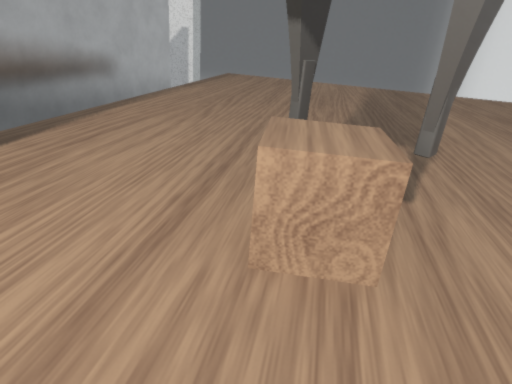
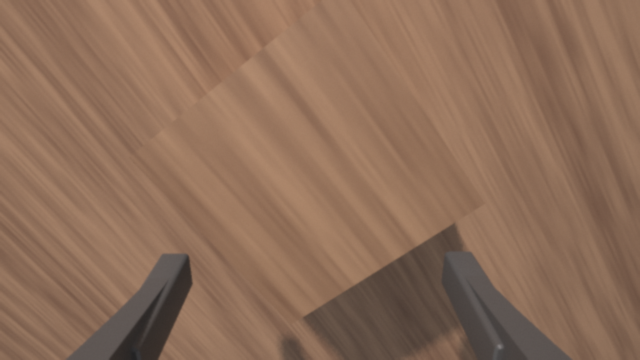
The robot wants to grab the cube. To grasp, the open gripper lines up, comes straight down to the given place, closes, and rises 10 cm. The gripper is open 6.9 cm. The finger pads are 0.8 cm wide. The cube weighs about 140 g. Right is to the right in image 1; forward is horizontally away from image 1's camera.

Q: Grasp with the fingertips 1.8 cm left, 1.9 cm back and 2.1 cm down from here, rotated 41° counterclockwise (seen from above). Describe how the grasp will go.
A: It's held firmly, and lifts cleanly.
